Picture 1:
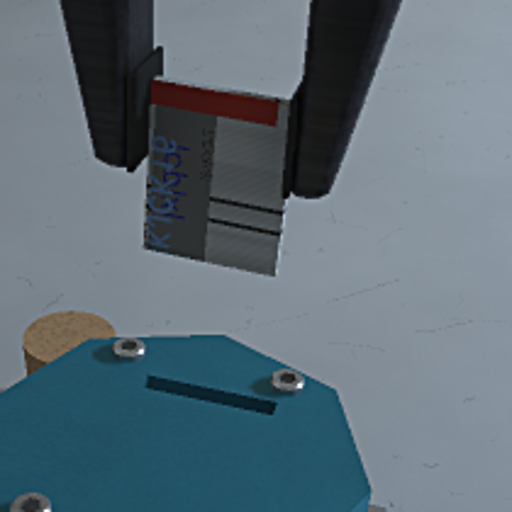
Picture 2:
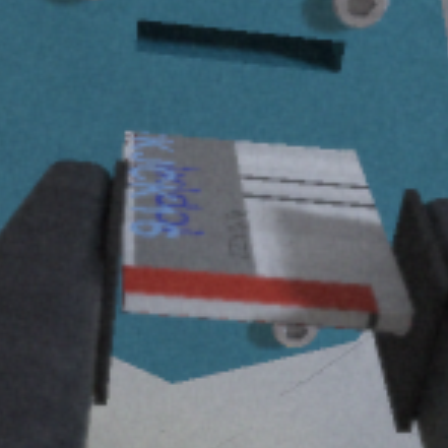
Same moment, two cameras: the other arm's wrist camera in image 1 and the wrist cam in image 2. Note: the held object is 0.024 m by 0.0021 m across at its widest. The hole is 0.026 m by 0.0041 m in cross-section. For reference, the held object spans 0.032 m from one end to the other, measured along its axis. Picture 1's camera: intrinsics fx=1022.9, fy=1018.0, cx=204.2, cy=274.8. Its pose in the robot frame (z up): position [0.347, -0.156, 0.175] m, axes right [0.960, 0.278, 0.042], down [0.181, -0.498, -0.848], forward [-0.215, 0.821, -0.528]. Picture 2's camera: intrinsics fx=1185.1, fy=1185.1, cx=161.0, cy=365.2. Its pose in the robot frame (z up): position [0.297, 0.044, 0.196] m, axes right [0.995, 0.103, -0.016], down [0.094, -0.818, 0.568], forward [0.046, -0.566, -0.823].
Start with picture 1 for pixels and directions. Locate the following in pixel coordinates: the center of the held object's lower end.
(209, 260)
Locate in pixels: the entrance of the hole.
(209, 394)
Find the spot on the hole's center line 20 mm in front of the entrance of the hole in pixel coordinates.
(214, 308)
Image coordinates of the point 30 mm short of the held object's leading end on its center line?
(224, 101)
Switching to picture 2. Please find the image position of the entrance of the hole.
(240, 46)
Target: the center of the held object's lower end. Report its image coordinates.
(239, 150)
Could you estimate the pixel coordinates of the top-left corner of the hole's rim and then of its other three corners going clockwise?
(138, 19), (346, 41), (339, 73), (135, 51)
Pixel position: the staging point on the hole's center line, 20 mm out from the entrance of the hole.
(247, 109)
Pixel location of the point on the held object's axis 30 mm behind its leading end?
(266, 300)
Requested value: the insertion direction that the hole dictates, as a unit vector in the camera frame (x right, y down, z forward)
[0.02, -0.57, 0.82]
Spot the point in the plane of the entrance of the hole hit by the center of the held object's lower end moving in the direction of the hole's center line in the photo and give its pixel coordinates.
(230, 49)
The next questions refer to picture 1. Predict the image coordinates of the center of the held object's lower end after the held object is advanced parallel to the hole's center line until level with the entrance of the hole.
(202, 394)
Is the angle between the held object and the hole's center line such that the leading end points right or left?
left
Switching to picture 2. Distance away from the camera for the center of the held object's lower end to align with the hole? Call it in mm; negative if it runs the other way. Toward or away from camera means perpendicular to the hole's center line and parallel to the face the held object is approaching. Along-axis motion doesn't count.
-0.2
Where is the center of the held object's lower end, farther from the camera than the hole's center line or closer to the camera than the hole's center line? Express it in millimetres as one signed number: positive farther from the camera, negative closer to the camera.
0.2
